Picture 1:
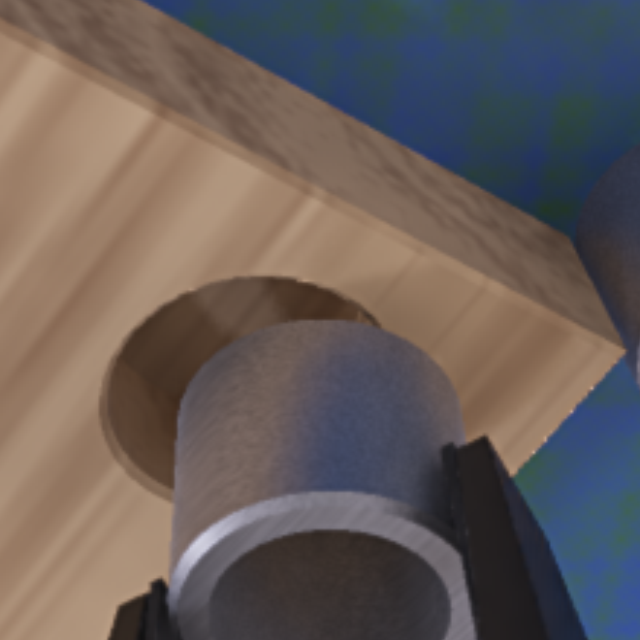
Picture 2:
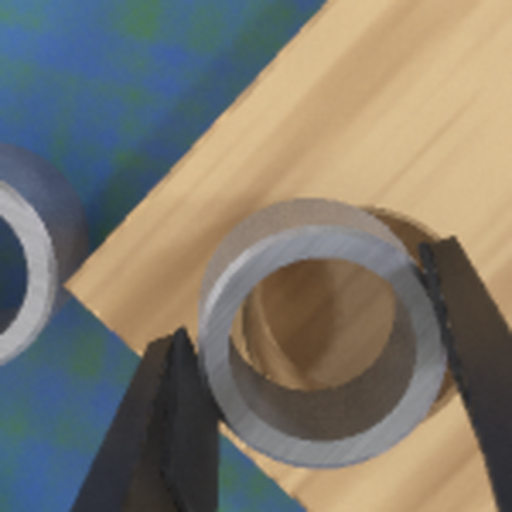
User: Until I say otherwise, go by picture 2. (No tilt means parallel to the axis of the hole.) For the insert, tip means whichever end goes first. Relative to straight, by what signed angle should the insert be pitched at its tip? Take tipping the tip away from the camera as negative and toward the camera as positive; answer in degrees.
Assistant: +4°
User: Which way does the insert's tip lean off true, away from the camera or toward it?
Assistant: Away
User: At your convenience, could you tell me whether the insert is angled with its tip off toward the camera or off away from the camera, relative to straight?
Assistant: Away
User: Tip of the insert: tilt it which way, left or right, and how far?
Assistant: 7° to the right
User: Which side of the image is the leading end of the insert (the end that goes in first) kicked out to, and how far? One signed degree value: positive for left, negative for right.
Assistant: 7°
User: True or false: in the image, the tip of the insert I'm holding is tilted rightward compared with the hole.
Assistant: False
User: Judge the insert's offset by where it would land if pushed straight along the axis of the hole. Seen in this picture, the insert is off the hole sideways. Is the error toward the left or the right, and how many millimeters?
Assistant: Toward the left, 6.3 mm
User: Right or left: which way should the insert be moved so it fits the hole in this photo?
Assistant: right
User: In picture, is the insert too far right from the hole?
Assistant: No
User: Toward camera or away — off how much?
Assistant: 1.4 mm toward the camera.
